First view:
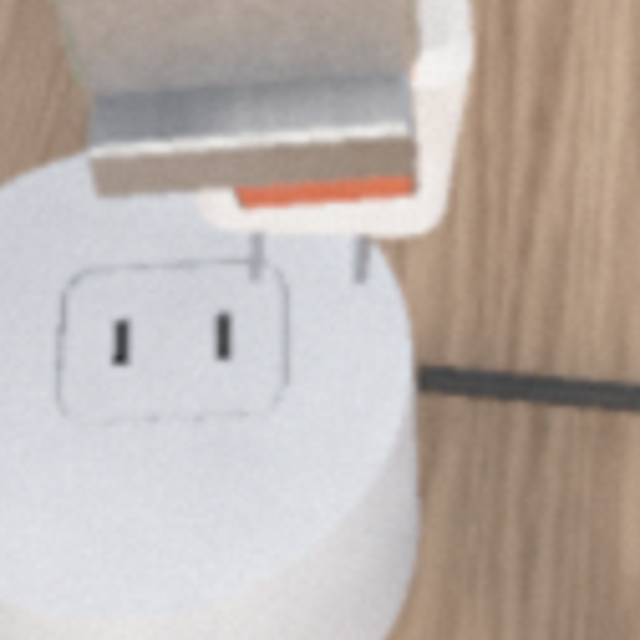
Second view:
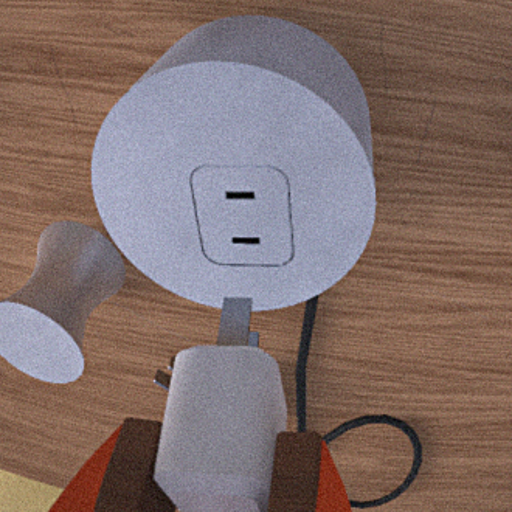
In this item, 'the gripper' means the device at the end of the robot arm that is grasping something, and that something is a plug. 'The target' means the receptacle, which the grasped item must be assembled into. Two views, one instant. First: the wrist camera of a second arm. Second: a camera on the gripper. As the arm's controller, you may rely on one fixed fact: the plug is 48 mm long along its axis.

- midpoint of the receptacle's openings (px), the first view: [172, 339]
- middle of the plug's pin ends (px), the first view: [306, 264]
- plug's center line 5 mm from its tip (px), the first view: [309, 239]
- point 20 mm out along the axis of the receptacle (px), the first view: [156, 246]
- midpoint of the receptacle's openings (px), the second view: [243, 218]
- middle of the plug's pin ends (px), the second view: [242, 316]
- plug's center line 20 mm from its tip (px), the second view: [233, 390]
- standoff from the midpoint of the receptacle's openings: 14 mm
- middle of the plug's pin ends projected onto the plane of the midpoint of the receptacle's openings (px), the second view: [251, 276]
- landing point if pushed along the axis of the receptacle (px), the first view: [312, 330]

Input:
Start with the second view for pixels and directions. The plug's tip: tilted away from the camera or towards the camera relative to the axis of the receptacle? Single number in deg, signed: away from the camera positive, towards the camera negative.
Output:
-7

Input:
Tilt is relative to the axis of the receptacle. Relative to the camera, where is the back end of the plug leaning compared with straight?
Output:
Away from the camera

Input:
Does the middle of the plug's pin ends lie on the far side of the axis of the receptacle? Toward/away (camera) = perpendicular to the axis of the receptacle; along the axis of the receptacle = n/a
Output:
yes

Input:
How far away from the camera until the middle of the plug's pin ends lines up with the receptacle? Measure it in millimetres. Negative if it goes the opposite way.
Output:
-17

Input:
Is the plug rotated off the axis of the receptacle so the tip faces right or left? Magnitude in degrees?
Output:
4 degrees left

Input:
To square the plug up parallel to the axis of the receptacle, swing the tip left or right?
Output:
right

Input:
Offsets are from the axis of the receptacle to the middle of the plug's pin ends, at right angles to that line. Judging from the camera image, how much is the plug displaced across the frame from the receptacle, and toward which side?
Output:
5 mm toward the right

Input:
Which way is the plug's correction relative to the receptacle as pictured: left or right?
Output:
Left
